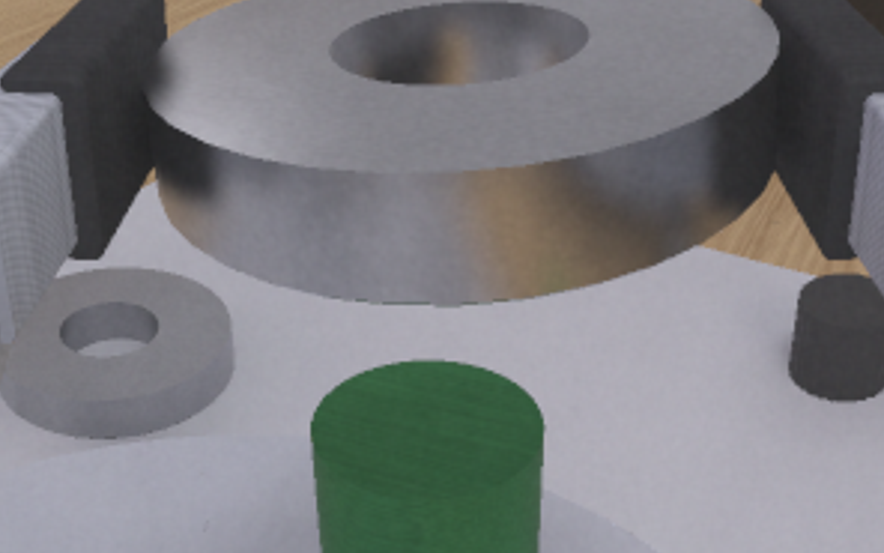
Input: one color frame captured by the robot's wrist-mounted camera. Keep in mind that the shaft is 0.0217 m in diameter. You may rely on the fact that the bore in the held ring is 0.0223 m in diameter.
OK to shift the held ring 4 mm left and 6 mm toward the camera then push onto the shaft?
Not yet. Tilt the held ring's tail end 3.7 degrees right, pivoting on its lower end. Then make that move, and slide it straight on.
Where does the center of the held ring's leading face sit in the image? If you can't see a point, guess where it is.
(466,148)
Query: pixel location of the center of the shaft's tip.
(427,424)
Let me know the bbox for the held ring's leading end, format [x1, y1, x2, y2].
[159, 48, 777, 306]
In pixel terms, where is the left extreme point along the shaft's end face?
(311,423)
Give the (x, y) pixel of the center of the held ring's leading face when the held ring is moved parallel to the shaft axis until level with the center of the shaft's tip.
(466,389)
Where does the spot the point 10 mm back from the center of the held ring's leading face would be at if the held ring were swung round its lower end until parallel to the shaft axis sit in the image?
(466,42)
